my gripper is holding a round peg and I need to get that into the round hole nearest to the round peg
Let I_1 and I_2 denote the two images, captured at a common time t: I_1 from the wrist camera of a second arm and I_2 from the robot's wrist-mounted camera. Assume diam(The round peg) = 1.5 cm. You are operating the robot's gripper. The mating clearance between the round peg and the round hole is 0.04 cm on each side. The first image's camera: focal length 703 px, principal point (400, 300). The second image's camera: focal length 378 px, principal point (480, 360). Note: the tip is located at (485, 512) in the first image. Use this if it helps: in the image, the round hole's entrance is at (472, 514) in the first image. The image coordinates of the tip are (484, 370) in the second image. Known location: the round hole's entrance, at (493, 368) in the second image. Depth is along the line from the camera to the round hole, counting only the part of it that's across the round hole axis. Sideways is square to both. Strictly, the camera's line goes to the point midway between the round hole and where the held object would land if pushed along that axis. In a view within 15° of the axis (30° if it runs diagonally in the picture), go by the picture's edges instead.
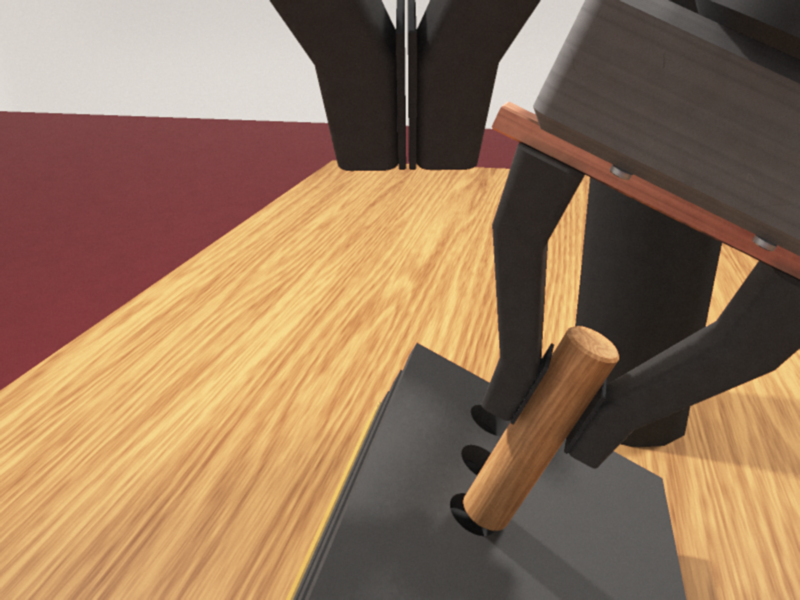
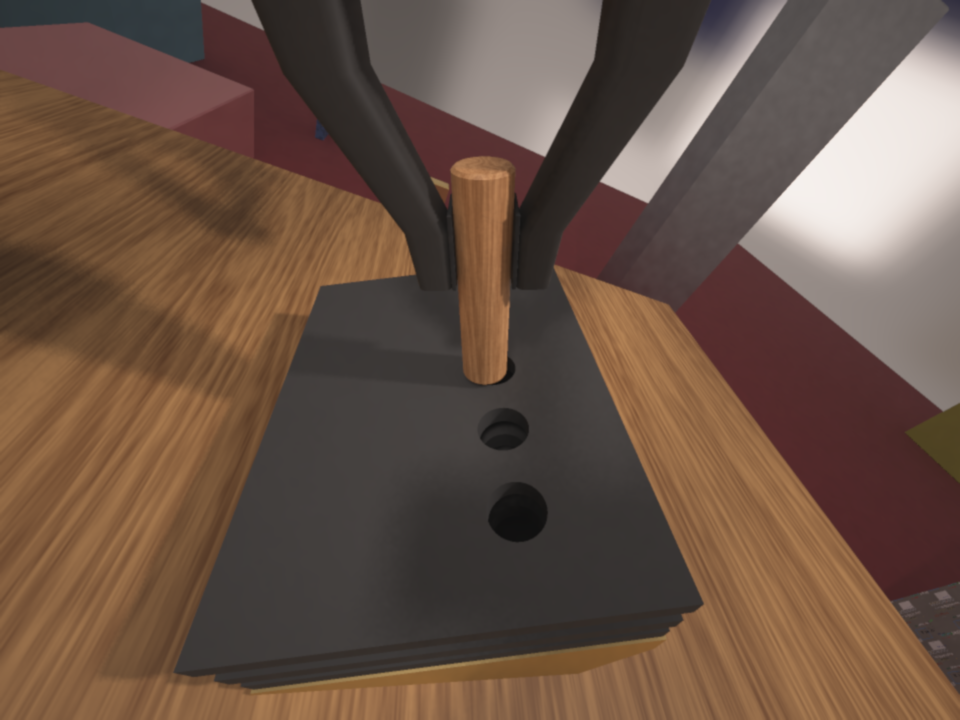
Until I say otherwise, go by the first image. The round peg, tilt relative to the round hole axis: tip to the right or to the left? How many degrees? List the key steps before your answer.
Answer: Tip at (485, 512)
50 mm back along its center line: (563, 389)
If it were straight, that would be at (574, 393)
The difference has a component of 11.5 px to the left
At about 3.81 px/mm, that's 11.5 / 3.81 = 3.0 mm
Its back end leans asin(3.0 / 50) = 3° that way, so its tip points to the right
So: 3° right
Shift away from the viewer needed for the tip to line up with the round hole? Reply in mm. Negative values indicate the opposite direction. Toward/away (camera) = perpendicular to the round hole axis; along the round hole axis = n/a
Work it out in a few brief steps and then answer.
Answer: The first image: tip at (485, 512), round hole at (472, 514)
The second image: tip at (484, 370), round hole at (493, 368)
Let g be the gap along the axis, d the offset away from the first image's camera, and s the offset to the right in the first image
s ≈ 2.5 mm
In the first image it looks 2.8 mm out along the axis: 0.79 g + 0.61 d = 2.8
In the second image it looks -0.3 mm out along the axis: 0.7 g - 0.69 d + 0.18 s = -0.3
Solving: g = 1.5 mm, d = 2.6 mm
So: -2.6
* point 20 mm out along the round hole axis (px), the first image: (506, 469)
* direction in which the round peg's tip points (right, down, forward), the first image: [-0.37, 0.81, 0.46]
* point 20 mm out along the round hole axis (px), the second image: (489, 325)
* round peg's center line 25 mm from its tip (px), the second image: (484, 312)
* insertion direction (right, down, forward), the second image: [0.08, 0.71, 0.70]
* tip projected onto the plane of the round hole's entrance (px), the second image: (485, 373)
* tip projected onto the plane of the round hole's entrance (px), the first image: (482, 515)
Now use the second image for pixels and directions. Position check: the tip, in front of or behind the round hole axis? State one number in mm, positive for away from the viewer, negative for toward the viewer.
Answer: -1.9
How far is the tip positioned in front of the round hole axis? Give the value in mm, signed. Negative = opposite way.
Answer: 1.9
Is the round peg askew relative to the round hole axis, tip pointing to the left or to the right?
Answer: left
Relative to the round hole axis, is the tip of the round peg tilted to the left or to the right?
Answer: left
